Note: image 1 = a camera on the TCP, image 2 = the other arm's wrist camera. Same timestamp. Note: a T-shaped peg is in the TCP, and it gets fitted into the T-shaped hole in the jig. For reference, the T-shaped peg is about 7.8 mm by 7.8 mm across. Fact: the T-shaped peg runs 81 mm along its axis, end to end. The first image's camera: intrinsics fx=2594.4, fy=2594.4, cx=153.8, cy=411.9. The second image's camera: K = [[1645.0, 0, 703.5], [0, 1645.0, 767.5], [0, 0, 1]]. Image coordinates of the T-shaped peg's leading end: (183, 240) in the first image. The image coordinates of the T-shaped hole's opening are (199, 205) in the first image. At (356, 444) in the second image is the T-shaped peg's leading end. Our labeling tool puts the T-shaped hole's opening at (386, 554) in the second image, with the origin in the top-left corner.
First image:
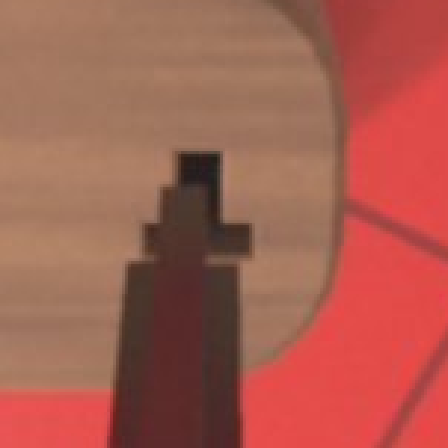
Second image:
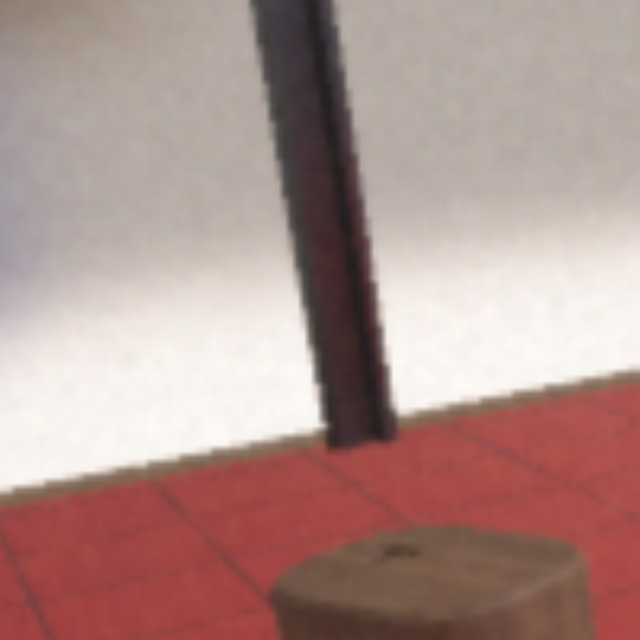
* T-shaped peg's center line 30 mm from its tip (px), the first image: (175, 415)
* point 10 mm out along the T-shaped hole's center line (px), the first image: (202, 251)
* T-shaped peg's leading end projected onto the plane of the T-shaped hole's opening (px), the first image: (181, 168)
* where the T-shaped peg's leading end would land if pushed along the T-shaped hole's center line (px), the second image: (378, 562)

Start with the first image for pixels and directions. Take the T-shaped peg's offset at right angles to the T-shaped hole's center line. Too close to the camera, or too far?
Too close.

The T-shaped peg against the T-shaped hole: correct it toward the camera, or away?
away
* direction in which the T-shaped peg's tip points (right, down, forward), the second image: [0.07, 0.90, 0.43]
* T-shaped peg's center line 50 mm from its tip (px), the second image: (288, 20)

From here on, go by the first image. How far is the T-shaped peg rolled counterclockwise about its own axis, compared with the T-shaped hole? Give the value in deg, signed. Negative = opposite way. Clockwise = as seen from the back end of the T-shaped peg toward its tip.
0
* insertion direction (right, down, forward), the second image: [0.09, 0.90, 0.42]
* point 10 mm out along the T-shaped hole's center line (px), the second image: (373, 482)
